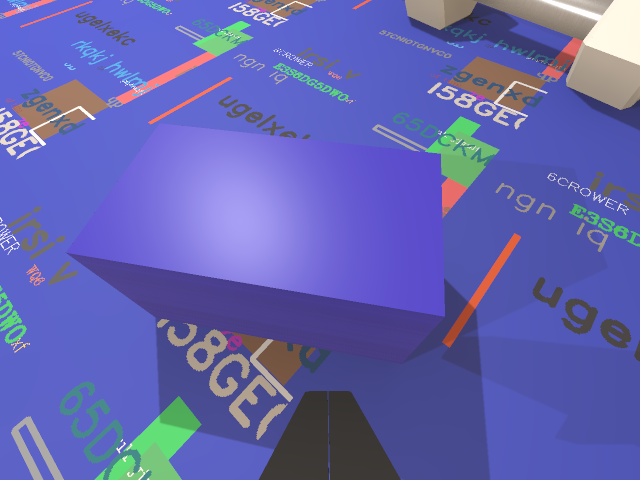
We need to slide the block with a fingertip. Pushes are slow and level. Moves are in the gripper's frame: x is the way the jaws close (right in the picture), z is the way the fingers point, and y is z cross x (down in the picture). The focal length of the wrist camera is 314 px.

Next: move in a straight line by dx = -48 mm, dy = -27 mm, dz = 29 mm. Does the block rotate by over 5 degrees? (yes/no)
yes
